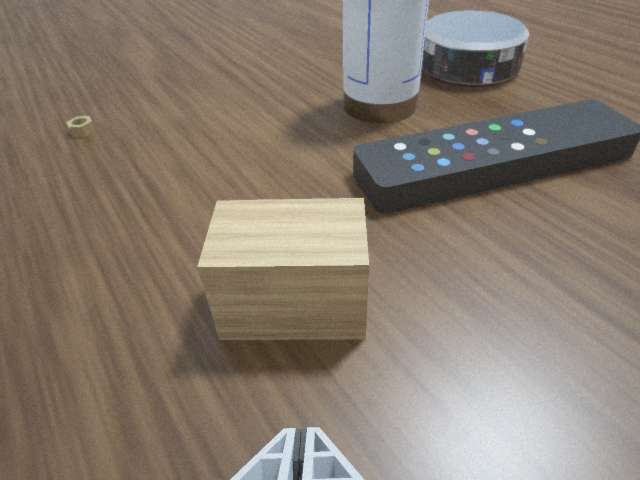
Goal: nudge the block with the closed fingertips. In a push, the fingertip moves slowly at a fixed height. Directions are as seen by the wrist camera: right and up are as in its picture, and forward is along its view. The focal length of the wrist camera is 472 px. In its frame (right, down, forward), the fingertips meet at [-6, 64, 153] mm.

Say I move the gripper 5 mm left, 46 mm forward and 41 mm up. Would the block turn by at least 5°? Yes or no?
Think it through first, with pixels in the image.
The push goes from [301, 438] to [294, 294].
In the image, it goes mostly up.
The center of mass is at [291, 269]. Projected to the push's height, it's at [291, 276].
The push's line passes through the center of mass.
Pushing up, through the center of mass, slides it with almost no turn.
Answer: No

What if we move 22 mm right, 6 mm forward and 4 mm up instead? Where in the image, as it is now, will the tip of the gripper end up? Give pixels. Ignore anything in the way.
[366, 419]
